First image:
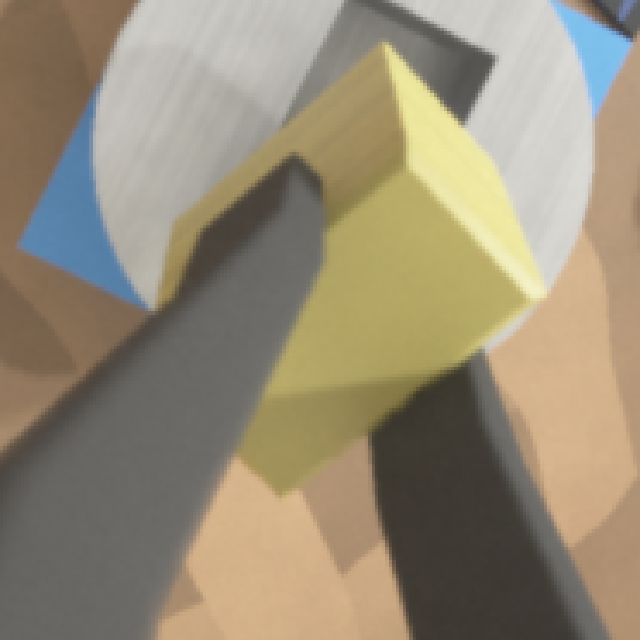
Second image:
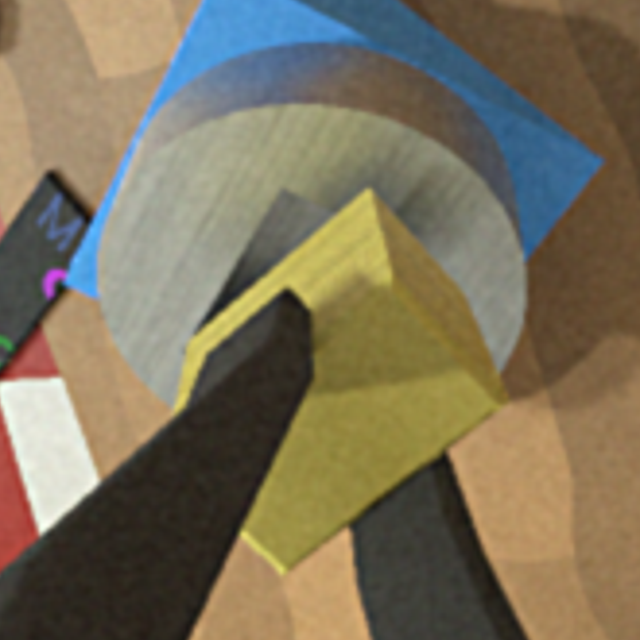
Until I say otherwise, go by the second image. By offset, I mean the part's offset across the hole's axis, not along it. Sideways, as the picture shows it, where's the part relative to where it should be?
Too far right
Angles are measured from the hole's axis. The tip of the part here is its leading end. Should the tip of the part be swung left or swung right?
It should be swung right.
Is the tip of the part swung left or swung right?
It's swung left.
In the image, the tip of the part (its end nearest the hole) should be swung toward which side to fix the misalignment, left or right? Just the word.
right
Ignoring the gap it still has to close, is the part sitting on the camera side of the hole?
Yes
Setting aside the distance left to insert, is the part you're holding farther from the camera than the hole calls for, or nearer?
Nearer
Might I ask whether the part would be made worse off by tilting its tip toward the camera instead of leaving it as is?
No
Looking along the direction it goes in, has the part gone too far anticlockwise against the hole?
No
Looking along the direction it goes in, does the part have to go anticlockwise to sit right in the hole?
Yes
